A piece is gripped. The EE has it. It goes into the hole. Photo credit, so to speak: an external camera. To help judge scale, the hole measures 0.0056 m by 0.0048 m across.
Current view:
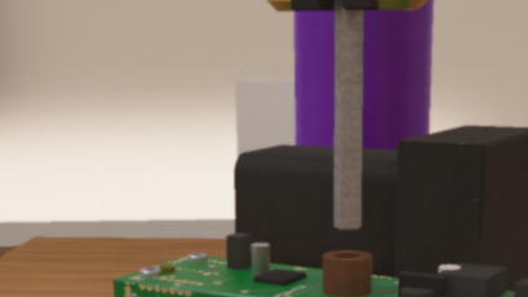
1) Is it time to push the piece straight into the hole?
Yes. It's lined up and straight, so guide it straight in.
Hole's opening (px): (347, 255)
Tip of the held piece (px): (347, 228)
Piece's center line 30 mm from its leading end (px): (348, 64)
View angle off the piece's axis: 79 degrees
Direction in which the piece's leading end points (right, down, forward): [0.01, 0.96, 0.29]
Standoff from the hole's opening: 0.0052 m
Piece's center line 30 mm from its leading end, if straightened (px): (348, 64)
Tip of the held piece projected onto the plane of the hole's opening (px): (347, 255)
